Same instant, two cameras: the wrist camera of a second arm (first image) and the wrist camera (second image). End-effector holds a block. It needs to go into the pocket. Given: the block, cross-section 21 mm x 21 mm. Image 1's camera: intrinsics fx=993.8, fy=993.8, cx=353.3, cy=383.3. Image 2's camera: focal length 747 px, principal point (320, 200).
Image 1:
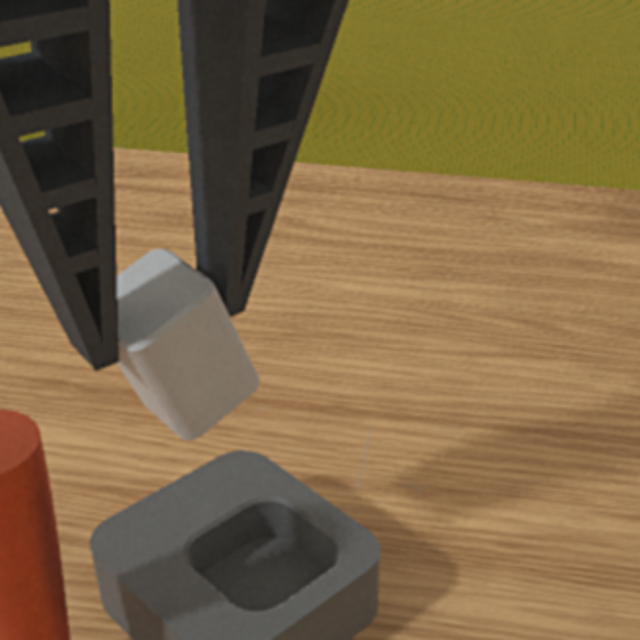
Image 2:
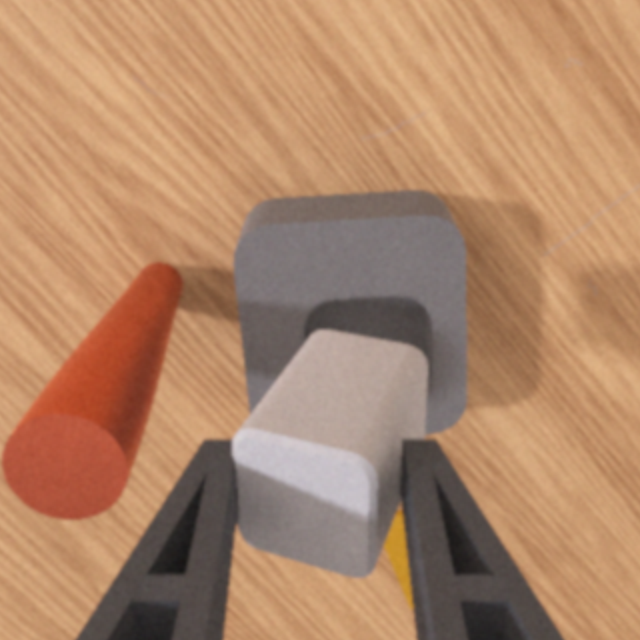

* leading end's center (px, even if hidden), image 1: (201, 391)
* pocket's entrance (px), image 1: (262, 550)
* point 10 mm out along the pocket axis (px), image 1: (260, 517)
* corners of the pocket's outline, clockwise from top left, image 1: (173, 548), (270, 490), (352, 551), (254, 619)
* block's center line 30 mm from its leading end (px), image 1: (146, 295)
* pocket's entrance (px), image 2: (369, 358)
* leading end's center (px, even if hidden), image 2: (367, 388)
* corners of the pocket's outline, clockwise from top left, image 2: (301, 303), (432, 296), (434, 410), (310, 416)
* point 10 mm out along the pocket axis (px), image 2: (372, 381)
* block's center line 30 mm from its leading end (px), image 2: (301, 506)
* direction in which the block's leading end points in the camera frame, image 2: [0.36, -0.32, 0.88]
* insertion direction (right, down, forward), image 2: [0.01, -0.30, 0.95]
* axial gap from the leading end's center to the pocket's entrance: 37 mm
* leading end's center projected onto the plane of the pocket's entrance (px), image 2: (358, 296)
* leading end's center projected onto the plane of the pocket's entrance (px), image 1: (214, 519)
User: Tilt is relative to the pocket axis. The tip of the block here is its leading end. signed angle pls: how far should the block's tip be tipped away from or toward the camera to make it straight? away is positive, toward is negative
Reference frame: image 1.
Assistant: -13°
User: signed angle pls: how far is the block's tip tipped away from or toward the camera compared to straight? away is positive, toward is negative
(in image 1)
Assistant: +13°
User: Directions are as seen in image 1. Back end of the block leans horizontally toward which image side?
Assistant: Left
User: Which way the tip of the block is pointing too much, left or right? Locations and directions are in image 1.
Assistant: It points too much to the right.
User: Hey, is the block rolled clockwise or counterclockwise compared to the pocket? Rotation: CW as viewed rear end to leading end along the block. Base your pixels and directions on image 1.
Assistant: clockwise
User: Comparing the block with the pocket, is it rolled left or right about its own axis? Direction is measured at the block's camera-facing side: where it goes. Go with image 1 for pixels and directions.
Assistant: left
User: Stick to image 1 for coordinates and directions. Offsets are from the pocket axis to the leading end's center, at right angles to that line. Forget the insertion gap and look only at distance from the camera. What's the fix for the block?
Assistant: Move it toward the camera.
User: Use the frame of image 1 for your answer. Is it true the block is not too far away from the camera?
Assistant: No
